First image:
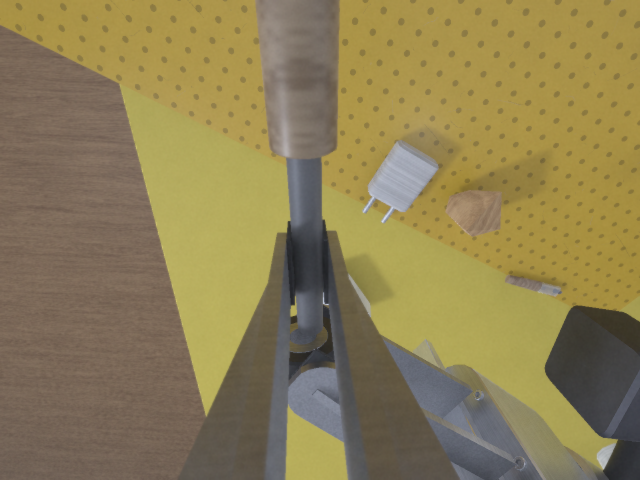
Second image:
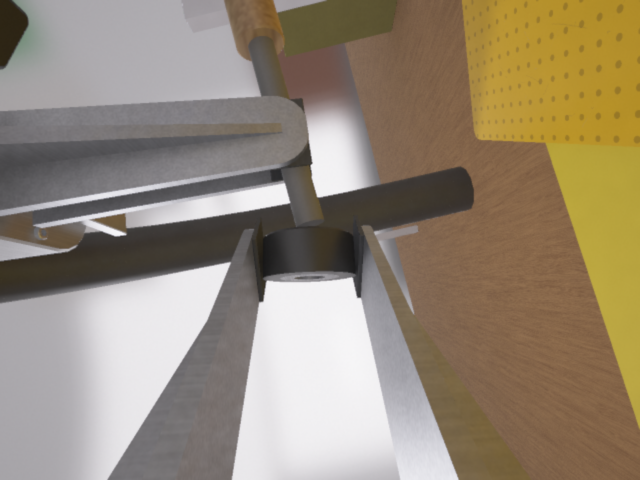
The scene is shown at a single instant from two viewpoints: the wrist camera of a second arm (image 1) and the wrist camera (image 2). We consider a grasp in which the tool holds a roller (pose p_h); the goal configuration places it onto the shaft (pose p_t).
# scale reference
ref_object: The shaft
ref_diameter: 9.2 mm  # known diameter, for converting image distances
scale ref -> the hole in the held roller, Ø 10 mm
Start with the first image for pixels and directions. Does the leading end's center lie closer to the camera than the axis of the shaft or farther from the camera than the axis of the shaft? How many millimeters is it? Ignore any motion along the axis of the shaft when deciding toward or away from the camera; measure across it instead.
closer, 1.5 mm
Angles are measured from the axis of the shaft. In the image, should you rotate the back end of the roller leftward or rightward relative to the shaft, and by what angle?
Leftward, 1.8°
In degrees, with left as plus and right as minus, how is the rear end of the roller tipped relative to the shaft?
-1.8°
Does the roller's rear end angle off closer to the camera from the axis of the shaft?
yes
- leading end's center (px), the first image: x=303, y=335
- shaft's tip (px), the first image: x=310, y=325
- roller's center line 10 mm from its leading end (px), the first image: x=305, y=357
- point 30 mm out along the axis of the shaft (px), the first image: x=312, y=375
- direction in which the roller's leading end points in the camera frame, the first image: [-0.05, -0.93, -0.37]
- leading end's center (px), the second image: x=308, y=237
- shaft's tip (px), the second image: x=310, y=224
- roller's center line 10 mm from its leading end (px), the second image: x=309, y=267
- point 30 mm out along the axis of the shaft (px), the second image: x=336, y=316
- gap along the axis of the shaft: 3.3 mm
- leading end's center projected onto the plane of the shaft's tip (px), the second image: x=305, y=227
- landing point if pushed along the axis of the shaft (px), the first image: x=302, y=329
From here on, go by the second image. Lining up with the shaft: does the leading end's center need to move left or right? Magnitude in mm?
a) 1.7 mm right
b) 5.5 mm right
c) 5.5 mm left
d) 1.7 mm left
a
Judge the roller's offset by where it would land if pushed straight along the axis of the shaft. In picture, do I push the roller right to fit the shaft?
Yes
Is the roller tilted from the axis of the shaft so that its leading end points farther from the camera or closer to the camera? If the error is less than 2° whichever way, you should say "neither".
farther
